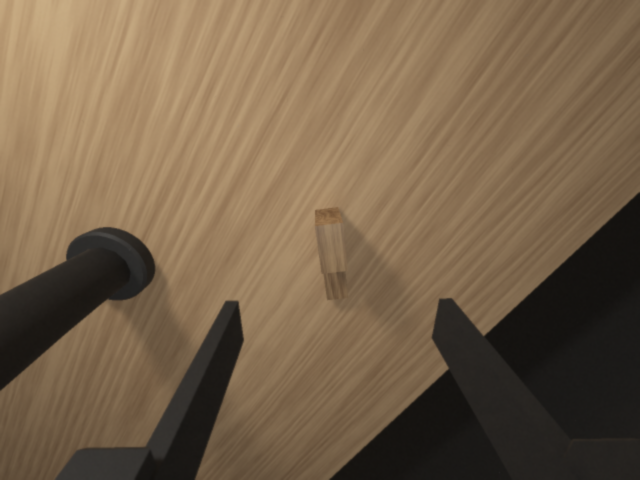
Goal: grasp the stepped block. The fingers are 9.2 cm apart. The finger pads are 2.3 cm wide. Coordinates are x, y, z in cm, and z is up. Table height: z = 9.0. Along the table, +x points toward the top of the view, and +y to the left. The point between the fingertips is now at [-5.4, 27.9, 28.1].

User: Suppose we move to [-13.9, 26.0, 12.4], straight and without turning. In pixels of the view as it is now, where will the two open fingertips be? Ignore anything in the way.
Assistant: [302, 291] and [381, 290]

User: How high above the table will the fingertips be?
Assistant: 3.4 cm

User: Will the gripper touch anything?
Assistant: No

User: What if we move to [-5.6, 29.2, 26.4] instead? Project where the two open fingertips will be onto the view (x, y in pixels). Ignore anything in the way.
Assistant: [225, 303] and [395, 301]

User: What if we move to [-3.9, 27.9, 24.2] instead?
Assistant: [255, 258] and [410, 257]

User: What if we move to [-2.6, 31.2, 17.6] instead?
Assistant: [231, 207] and [345, 206]

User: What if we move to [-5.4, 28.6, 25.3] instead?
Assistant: [241, 288] and [401, 287]
